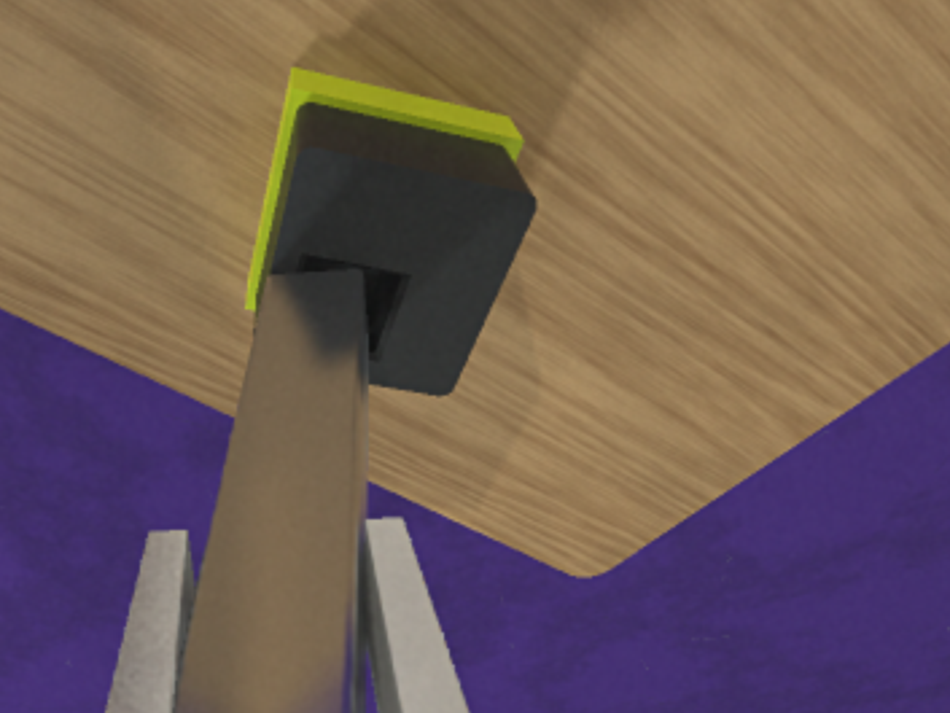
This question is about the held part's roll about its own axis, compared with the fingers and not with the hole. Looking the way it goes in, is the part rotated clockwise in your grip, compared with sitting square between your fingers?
No
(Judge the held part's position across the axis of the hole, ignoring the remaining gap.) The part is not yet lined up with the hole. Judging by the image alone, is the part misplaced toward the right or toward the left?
Toward the left
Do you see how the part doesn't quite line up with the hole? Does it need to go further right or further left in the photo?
It needs to go further right.
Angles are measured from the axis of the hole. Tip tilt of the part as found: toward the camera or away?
As found, the tip is tilted 2° away from the camera.
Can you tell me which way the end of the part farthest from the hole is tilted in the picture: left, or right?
Left
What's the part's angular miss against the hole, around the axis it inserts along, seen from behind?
19 degrees counterclockwise
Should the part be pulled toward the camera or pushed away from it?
pushed
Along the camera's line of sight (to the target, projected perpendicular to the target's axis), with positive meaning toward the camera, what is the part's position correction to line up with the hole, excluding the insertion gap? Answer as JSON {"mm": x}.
{"mm": -1.0}
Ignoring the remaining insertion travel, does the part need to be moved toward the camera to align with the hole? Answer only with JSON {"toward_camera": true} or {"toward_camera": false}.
{"toward_camera": false}
